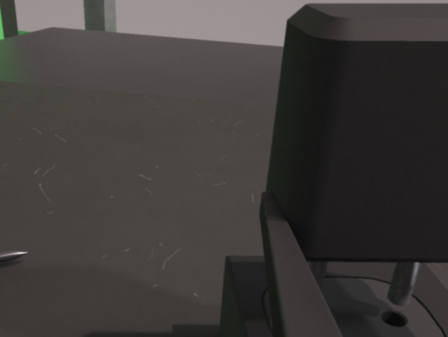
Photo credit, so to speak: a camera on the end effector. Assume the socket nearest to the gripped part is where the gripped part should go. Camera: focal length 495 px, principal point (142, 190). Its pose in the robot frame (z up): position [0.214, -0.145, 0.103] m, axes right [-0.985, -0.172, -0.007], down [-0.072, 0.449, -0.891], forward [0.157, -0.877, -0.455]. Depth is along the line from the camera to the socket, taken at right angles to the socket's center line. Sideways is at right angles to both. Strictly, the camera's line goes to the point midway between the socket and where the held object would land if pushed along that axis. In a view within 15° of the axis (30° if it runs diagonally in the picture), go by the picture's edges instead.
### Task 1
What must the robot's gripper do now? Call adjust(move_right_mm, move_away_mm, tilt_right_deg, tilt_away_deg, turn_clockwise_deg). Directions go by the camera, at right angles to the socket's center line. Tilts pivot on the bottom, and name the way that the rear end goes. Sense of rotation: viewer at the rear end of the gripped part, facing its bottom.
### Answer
adjust(0.1, -0.2, 0, 0, 0)
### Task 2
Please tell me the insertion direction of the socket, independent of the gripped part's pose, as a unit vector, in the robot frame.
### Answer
[0.00, 0.00, -1.00]
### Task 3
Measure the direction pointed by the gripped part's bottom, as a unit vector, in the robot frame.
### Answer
[0.00, 0.00, -1.00]
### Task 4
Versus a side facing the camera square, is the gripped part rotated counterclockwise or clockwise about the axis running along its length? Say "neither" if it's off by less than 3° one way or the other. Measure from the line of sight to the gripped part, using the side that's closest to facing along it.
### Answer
counterclockwise
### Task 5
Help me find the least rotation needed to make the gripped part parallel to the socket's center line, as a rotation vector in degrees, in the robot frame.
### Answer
[0, 0, 0]
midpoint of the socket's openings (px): (349, 317)
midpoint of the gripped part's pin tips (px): (353, 300)
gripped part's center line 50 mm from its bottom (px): (409, 68)
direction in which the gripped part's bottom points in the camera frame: [0.00, 0.89, 0.45]
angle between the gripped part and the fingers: 90°
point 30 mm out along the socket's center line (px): (378, 196)
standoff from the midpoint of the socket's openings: 4.6 mm
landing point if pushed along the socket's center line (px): (349, 316)
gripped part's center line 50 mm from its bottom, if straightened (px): (407, 68)
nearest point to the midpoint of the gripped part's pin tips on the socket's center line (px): (353, 300)
